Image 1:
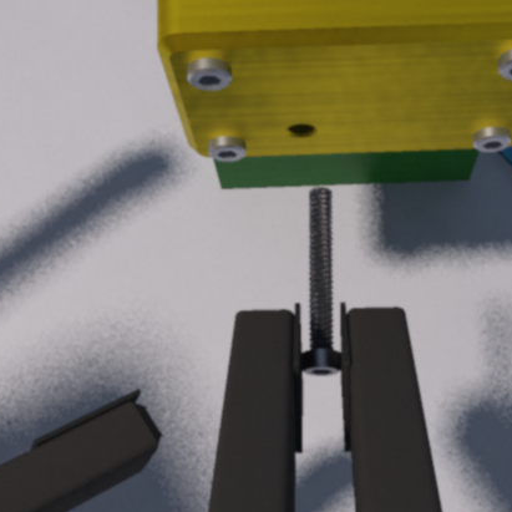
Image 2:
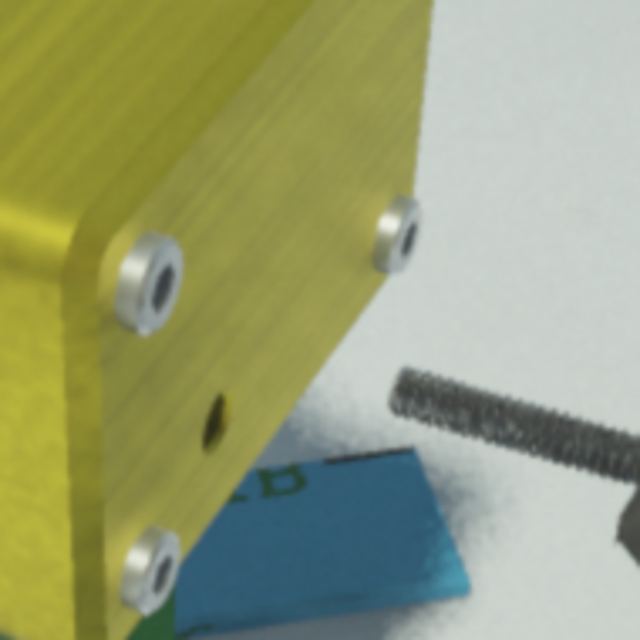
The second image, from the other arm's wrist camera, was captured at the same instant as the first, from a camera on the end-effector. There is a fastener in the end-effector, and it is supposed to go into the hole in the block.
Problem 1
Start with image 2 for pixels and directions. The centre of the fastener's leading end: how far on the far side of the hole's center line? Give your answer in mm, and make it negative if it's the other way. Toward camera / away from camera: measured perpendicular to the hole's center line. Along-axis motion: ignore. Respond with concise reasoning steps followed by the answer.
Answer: Image 2: tip at (398, 389), hole at (217, 422)
Image 1: tip at (320, 191), hole at (301, 131)
Let g be the gap along the axis, d the offset away from image 2's camera, and s the offset downward in image 2
s ≈ -4.9 mm
In image 2 it looks 9.2 mm out along the axis: 0.94 g + 0.33 d + 0.01 s = 9.2
In image 1 it looks 2.1 mm across the axis (right is positive): 0.75 d - 0.66 s = 2.1
Solving: g = 10.4 mm, d = -1.5 mm
Answer: -1.5
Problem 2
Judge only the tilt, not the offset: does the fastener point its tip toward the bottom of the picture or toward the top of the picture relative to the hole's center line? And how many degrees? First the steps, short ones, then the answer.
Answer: Tip at (398, 389)
10 mm back along its center line: (562, 438)
If it were straight, that would be at (563, 442)
The difference has a component of 3.1 px toward the top of the picture
At about 18.88 px/mm, that's 3.1 / 18.88 = 0.2 mm
Its rear end leans asin(0.2 / 10) = 1° that way, so its tip points toward the bottom of the picture
Answer: down, 1°
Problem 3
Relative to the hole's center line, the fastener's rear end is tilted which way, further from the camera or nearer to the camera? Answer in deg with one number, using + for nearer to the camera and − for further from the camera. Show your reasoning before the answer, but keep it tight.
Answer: If it were straight, the fastener would be seen about 75° from end-on
It's seen about 71° from end-on
Its rear end leans 75 - 71 = 4° nearer to the camera, so its tip points further from the camera
Answer: 4
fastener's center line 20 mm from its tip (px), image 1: (321, 348)
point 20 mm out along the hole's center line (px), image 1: (307, 279)
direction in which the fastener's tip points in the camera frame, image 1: [-0.01, -0.96, 0.27]
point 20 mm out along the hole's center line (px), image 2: (533, 527)
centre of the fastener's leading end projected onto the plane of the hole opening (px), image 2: (235, 337)
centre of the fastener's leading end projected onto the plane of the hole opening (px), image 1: (317, 114)
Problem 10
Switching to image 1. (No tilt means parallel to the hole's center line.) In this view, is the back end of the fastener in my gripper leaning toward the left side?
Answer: Yes
